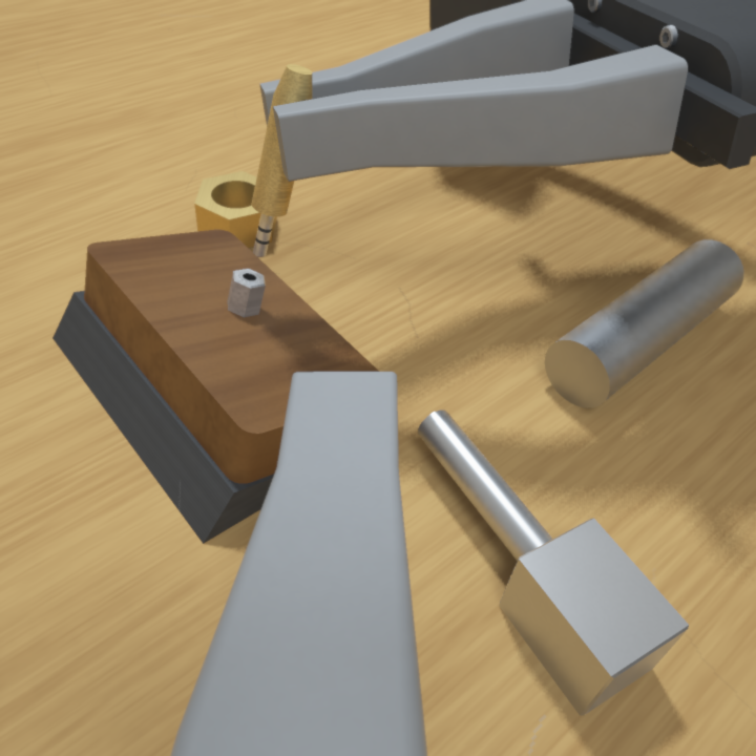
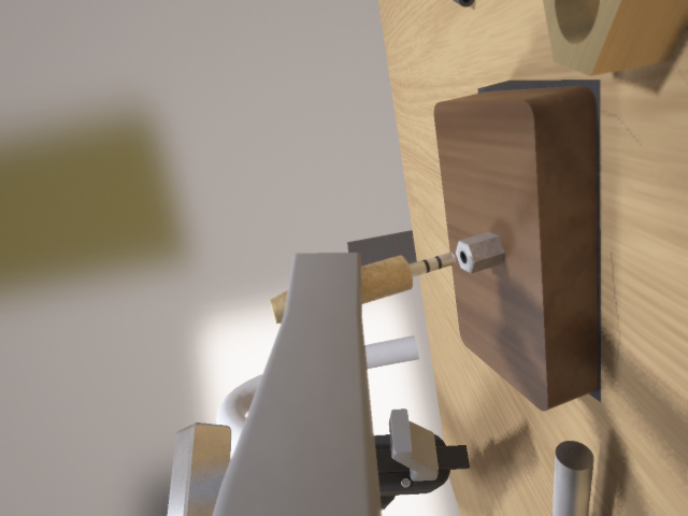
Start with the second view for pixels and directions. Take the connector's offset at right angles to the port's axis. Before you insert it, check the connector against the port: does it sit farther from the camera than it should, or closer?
Closer
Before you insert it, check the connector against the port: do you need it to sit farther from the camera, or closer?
Farther
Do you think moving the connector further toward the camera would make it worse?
Yes
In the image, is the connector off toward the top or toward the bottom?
Top
